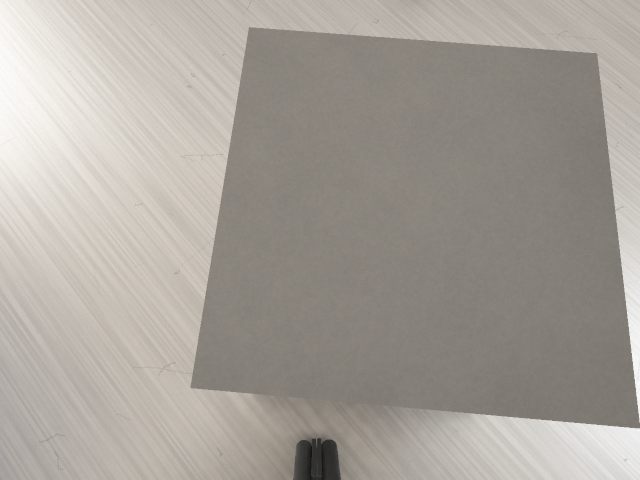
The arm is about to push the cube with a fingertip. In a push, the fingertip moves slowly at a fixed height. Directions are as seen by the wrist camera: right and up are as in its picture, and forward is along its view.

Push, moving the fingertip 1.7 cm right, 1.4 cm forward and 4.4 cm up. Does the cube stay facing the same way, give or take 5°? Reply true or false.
true

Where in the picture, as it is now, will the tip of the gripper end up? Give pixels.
(376, 284)

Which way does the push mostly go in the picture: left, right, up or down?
up
